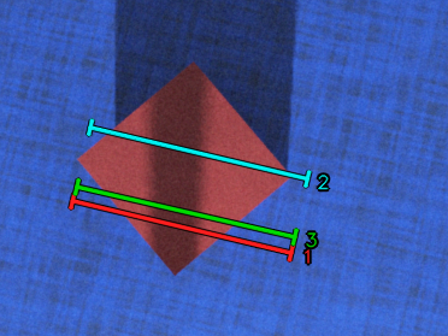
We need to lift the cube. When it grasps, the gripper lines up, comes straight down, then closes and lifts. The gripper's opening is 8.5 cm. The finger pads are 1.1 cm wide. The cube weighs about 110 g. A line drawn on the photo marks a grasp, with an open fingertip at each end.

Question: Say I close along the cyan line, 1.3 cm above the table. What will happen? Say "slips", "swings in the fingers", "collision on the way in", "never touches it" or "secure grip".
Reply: secure grip
